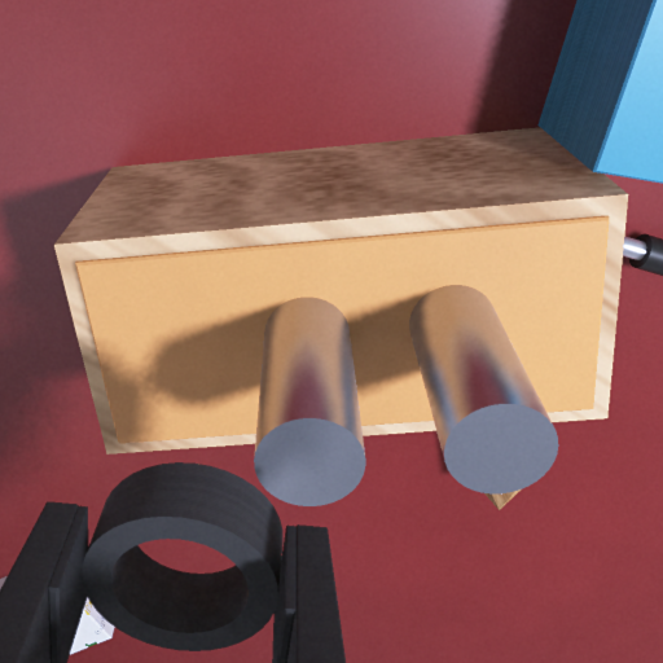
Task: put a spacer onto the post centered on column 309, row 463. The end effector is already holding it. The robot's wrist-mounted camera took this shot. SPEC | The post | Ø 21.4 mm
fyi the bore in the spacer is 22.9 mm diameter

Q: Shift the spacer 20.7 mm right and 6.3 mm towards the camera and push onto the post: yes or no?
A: No. Tilt the spacer's back end 3° right and 3° towards the camera, pivoting on its leading end. Then make that move, and guide it straight on.
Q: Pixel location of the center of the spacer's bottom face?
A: [192, 529]
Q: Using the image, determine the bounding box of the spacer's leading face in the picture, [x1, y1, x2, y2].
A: [102, 461, 283, 590]
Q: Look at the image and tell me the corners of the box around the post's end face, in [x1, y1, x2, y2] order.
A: [254, 418, 365, 506]
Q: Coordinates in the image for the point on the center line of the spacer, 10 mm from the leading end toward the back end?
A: [181, 578]
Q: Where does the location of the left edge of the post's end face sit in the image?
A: [254, 459]
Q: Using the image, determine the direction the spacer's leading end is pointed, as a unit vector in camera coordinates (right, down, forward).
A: [0.06, -0.44, 0.89]
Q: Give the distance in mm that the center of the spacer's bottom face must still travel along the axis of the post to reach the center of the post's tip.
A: 12.1 mm
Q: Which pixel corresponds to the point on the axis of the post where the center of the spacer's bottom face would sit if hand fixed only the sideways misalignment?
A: [310, 511]
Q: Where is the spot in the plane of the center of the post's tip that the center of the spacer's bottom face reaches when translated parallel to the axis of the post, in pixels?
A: [200, 481]
